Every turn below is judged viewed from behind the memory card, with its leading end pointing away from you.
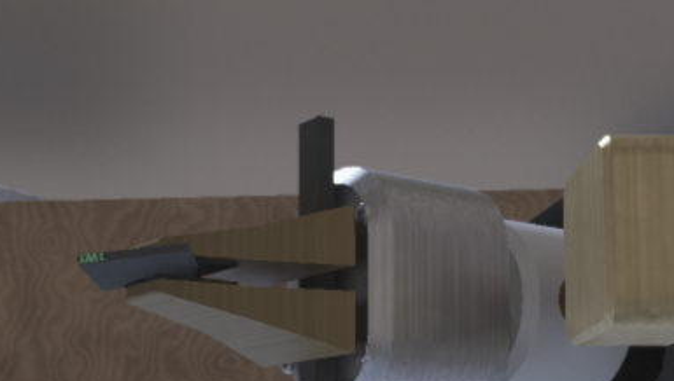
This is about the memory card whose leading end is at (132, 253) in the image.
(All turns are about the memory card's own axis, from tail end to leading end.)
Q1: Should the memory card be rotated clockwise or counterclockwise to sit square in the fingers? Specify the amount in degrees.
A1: counterclockwise, 6°
